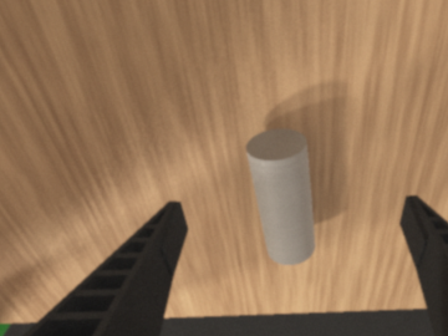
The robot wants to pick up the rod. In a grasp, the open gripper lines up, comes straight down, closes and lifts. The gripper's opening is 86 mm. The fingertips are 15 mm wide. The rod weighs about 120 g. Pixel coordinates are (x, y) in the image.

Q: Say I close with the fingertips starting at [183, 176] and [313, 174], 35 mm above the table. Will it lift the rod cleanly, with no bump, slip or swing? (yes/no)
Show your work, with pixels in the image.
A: Way in: clear.
The fingers overlap it by 6 mm from their tips.
They meet a corner or a slope.
That's too steep for friction to hold.
Answer: no
